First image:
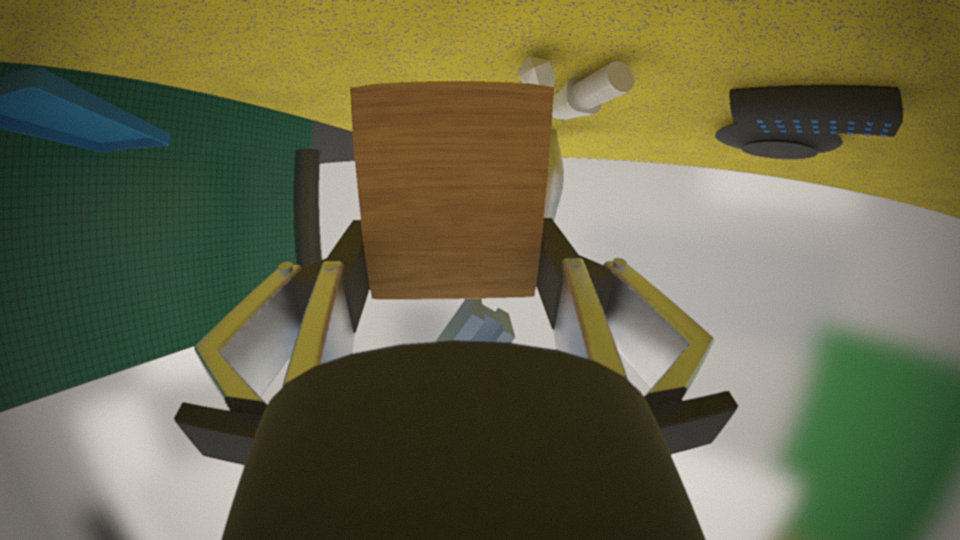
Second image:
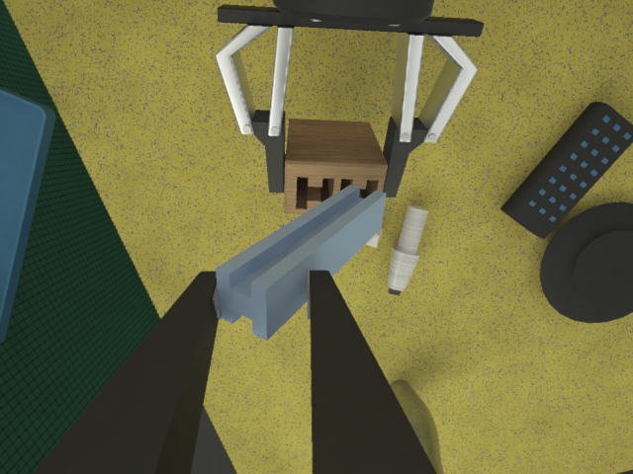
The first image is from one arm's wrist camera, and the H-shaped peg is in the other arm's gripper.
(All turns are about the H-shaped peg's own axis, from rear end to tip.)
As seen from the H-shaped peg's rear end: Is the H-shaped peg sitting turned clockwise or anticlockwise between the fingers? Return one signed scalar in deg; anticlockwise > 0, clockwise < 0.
-3
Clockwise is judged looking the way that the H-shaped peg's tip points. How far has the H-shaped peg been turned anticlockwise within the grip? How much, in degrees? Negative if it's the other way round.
-3
